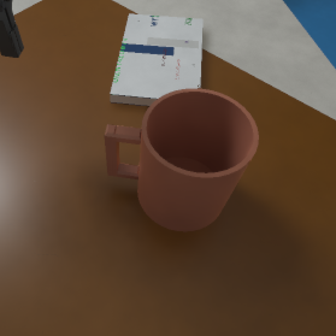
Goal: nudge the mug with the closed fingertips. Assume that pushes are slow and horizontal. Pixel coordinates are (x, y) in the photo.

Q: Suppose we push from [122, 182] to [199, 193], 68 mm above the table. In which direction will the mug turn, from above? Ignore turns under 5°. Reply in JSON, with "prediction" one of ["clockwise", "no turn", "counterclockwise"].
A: {"prediction": "counterclockwise"}
